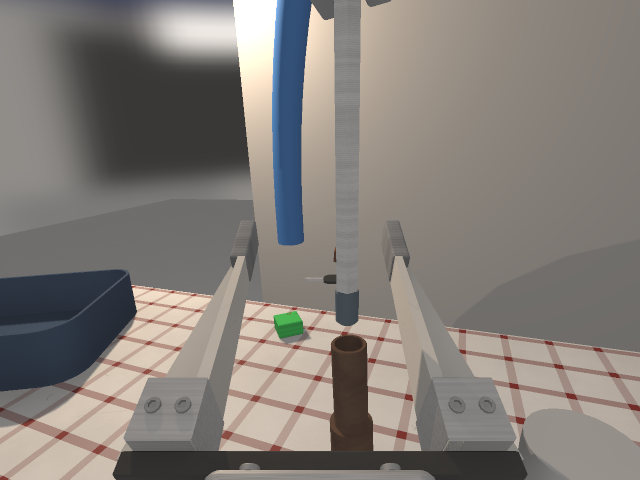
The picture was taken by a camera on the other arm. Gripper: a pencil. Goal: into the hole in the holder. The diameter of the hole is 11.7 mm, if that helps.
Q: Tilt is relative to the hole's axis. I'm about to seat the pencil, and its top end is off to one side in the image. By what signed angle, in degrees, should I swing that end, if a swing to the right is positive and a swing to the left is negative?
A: -2°
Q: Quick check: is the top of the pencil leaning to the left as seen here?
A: No.
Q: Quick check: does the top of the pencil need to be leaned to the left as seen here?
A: Yes.
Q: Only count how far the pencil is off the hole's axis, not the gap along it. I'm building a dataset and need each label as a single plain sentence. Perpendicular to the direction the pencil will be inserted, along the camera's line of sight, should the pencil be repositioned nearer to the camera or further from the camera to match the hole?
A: It should be repositioned further from the camera.
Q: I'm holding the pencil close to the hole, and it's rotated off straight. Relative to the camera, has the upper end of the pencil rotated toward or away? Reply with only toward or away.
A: toward
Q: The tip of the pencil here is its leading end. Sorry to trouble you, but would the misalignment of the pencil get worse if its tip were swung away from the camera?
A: Yes
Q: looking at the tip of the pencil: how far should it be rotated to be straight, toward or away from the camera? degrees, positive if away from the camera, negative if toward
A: -3°
